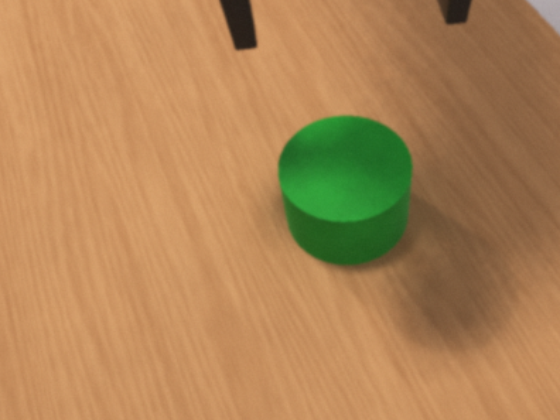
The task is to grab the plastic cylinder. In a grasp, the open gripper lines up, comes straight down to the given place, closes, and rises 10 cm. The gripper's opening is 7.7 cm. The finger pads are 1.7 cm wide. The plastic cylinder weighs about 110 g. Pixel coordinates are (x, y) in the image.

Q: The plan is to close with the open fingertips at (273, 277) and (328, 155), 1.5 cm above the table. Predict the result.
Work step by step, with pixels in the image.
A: Way in: a finger hits the plastic cylinder at (343, 126).
Answer: A finger hits the plastic cylinder on the way in.
